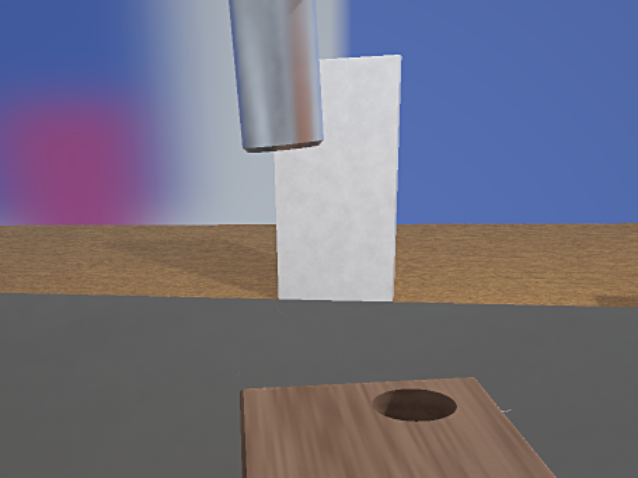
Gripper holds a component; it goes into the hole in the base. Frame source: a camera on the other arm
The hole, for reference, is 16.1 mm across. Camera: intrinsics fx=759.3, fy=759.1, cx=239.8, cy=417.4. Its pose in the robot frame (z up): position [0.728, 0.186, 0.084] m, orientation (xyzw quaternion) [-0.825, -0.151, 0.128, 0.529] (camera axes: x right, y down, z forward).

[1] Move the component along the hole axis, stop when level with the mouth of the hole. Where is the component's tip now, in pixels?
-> (290, 420)
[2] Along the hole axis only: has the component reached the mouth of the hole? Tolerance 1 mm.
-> No
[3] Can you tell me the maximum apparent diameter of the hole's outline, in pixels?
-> 85 px
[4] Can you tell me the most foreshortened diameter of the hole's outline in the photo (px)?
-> 32 px
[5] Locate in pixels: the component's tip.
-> (283, 148)
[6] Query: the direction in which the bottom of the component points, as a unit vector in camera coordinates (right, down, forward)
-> [0.10, 0.93, 0.36]
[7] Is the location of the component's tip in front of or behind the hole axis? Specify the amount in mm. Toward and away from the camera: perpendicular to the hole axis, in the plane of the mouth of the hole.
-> In front, 8.0 mm
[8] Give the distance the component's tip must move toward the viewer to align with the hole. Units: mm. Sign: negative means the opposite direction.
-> -8.0
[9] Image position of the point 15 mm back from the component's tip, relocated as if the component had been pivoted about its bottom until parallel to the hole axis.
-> (280, 46)
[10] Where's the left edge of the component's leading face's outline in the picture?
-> (248, 152)
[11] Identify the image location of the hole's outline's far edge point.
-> (411, 388)
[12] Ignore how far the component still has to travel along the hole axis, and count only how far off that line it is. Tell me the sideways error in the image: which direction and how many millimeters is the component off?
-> Left, 23.3 mm
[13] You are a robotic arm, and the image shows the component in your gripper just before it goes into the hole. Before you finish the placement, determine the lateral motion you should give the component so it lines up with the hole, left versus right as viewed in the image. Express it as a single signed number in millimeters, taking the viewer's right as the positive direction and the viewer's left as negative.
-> +23.3 mm
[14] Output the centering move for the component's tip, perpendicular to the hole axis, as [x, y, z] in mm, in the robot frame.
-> [20.5, 13.6, 0.0]
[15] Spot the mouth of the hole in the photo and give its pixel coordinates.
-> (413, 404)
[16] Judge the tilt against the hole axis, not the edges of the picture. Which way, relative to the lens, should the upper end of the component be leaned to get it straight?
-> Toward the lens
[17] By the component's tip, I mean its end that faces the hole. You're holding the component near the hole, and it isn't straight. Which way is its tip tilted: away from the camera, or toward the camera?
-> toward
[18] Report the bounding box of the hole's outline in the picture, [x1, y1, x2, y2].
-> [371, 388, 456, 421]
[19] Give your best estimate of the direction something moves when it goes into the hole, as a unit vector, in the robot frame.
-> [0.00, 0.00, -1.00]
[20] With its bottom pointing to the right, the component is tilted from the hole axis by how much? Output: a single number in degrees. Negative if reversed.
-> +3
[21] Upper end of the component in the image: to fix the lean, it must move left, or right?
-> right
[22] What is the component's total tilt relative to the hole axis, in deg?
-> 4°
